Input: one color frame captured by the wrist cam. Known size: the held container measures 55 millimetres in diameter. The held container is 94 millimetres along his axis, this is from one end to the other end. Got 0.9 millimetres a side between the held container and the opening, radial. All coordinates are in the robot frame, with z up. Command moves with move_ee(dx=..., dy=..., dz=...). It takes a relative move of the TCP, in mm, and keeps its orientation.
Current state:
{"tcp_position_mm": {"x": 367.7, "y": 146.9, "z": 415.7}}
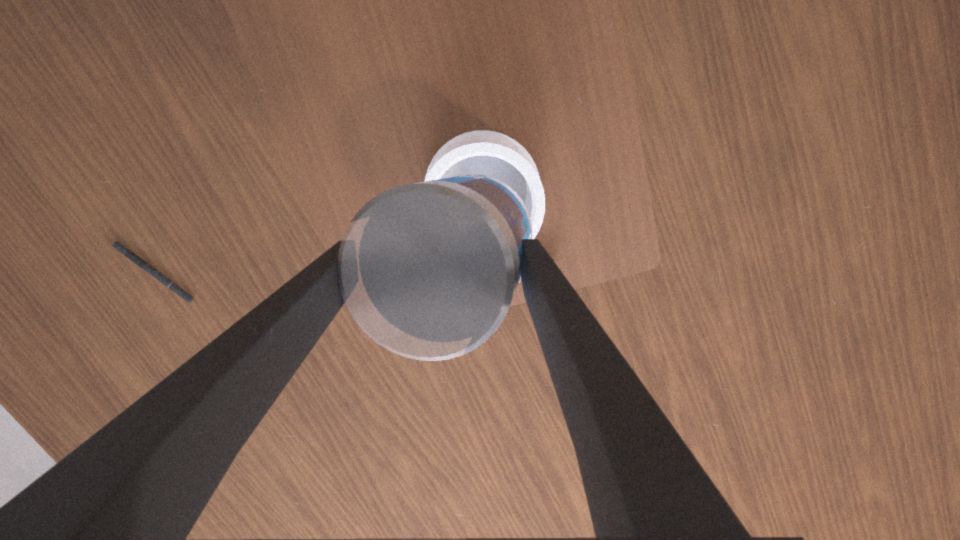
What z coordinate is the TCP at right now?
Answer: 415.7

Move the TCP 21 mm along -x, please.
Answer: move_ee(dx=-21.0, dy=0.0, dz=0.0)
